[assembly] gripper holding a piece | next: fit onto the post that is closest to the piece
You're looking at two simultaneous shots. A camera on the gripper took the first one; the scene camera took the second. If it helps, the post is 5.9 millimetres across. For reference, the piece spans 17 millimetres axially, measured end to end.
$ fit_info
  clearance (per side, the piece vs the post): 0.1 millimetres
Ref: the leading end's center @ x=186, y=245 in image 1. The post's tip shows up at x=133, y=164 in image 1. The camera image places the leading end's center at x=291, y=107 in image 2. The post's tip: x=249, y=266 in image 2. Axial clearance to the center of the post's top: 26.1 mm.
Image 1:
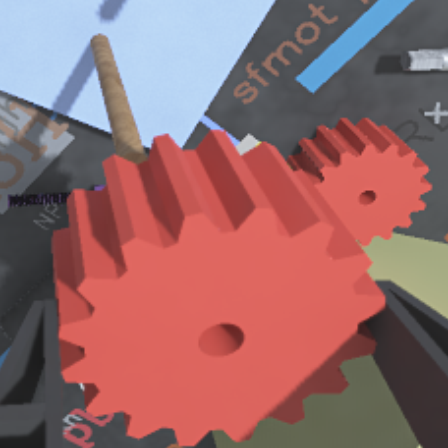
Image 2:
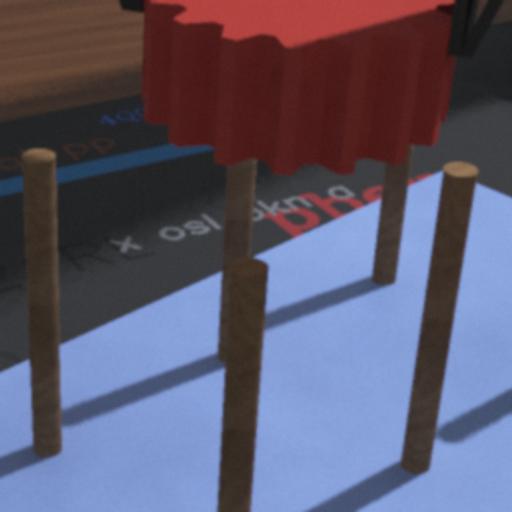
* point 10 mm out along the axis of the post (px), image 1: x=142, y=194
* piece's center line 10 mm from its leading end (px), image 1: x=204, y=295
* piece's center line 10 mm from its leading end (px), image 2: x=298, y=40
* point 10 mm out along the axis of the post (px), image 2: x=253, y=208
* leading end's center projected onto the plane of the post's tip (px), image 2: x=279, y=265
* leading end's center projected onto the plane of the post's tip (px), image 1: x=154, y=154
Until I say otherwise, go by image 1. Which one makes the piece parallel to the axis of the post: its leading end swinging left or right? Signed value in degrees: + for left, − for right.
-1
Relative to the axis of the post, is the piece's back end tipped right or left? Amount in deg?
1 degree right
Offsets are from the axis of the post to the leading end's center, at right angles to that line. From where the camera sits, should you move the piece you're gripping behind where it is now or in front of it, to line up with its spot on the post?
Behind
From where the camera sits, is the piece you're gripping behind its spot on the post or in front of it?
In front
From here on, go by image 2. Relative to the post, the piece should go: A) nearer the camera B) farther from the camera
A
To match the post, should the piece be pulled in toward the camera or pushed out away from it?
Pulled in
